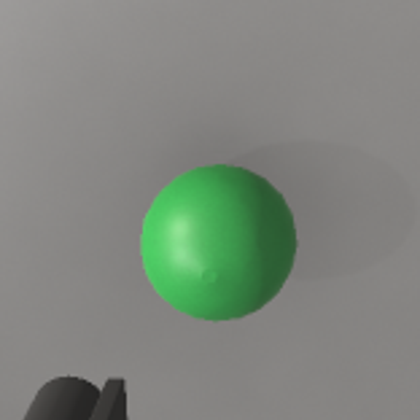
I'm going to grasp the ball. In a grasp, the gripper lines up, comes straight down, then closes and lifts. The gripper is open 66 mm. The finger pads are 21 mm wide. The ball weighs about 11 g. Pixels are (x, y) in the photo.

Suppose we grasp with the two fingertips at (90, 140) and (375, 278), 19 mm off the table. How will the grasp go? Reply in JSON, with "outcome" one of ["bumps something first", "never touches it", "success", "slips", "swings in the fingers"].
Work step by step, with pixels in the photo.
Way in: clear.
The fingers overlap it by 14 mm from their tips.
Width at the pads: 31 mm
Once gripped, the pads press on it about 10° from head-on.
Weight: about 11 g
Center of mass: (219, 241), 7 mm horizontally from the middle of where it's gripped
The pads can hold that.
Answer: {"outcome": "success"}
